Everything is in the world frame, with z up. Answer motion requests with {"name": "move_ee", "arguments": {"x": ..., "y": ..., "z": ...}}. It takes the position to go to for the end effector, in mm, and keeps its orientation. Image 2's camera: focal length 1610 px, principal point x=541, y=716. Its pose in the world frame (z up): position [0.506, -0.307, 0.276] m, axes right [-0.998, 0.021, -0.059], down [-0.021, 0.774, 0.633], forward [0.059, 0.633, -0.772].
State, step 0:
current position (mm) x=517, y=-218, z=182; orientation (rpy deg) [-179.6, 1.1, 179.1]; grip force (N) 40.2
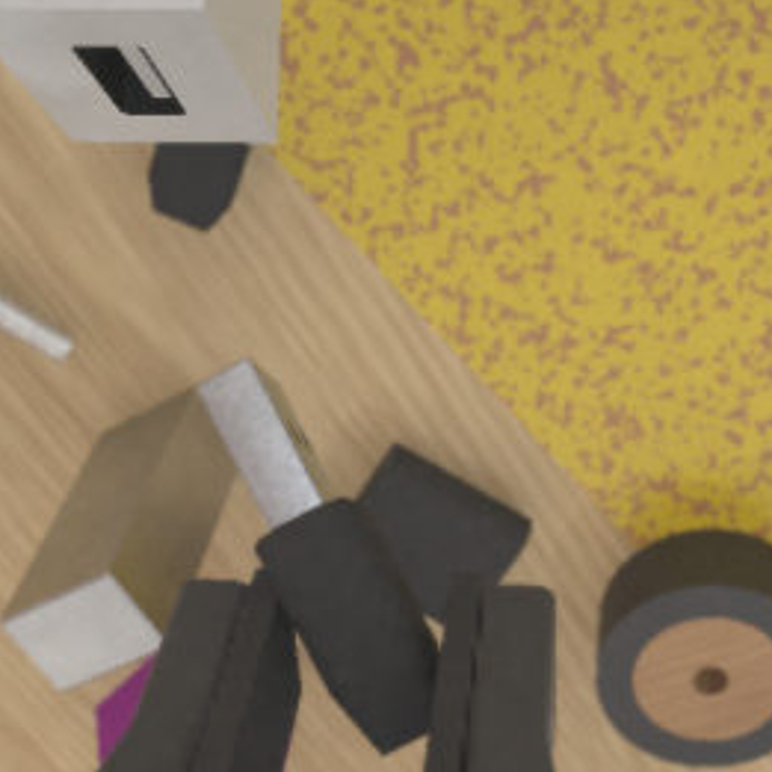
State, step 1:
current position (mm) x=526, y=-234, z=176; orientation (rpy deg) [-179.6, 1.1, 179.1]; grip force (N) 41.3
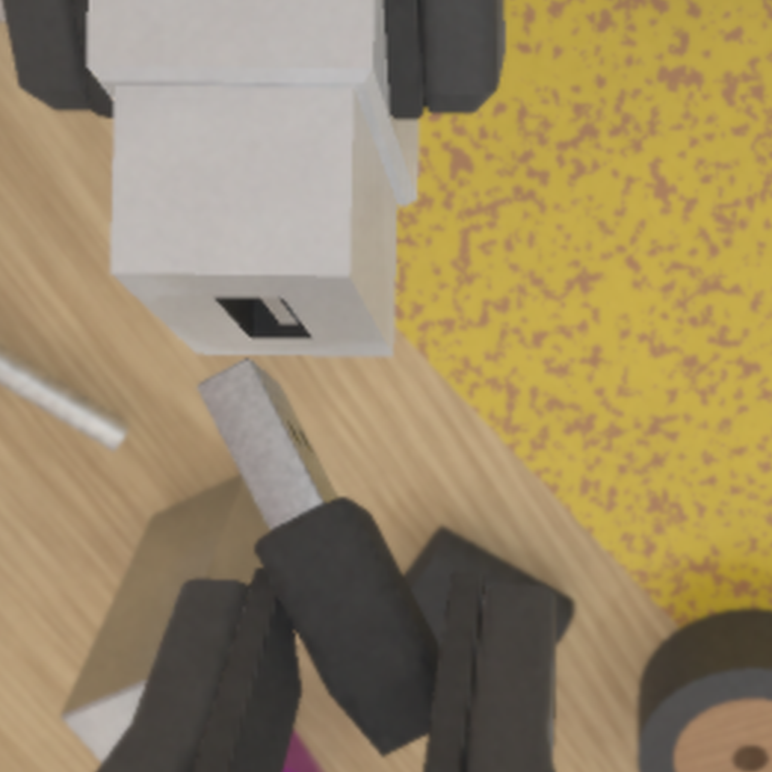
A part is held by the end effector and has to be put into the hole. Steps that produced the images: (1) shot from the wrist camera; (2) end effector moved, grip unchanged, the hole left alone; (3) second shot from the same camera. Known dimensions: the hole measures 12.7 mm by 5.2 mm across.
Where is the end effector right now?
x=526, y=-234, z=176
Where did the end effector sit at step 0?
x=517, y=-218, z=182
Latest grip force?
41.3 N
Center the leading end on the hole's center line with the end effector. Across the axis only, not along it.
{"name": "move_ee", "arguments": {"x": 524, "y": -233, "z": 175}}
